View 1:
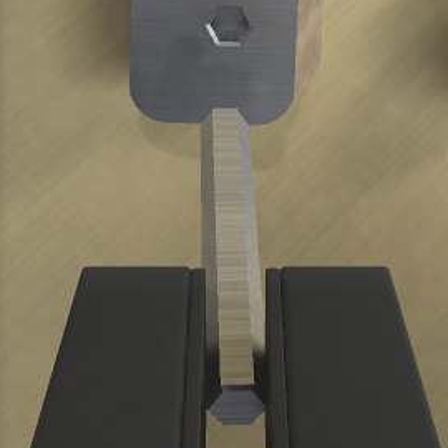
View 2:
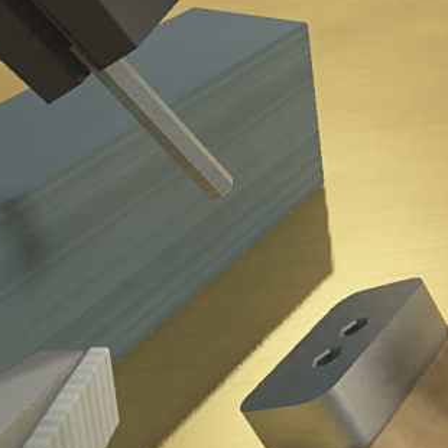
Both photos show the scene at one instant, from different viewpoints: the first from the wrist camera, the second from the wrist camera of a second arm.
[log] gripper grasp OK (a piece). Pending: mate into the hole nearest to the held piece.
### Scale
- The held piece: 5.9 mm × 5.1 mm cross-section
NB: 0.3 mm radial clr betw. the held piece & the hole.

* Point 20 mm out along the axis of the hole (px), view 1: [230, 68]
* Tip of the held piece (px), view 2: [223, 190]
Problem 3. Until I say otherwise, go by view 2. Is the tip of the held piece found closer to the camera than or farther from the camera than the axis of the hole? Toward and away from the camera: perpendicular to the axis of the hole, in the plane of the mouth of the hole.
Farther
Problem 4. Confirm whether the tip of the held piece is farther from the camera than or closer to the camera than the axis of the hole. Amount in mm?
0.7 mm farther
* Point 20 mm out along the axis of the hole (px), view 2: [277, 274]
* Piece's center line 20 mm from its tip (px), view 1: [230, 253]
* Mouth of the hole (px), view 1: [230, 25]
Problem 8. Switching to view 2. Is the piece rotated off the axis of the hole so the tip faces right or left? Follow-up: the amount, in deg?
11° right
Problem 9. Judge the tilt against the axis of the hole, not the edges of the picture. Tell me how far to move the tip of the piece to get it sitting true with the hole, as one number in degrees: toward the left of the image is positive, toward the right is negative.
11°
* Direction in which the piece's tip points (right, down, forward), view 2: [0.55, 0.64, 0.53]
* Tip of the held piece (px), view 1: [224, 123]
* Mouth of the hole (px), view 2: [327, 356]
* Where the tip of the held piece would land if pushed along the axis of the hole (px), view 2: [324, 356]
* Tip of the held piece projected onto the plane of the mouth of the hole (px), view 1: [224, 25]
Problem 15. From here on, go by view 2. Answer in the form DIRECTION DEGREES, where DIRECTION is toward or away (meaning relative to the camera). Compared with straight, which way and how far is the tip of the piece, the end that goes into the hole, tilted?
away 13
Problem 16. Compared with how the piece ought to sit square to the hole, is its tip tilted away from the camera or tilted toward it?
Away from the camera
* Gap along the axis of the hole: 39.5 mm
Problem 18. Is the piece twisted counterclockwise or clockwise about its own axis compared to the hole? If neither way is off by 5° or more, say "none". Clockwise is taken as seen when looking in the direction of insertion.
none
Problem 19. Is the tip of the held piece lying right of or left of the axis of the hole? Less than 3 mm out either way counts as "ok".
ok
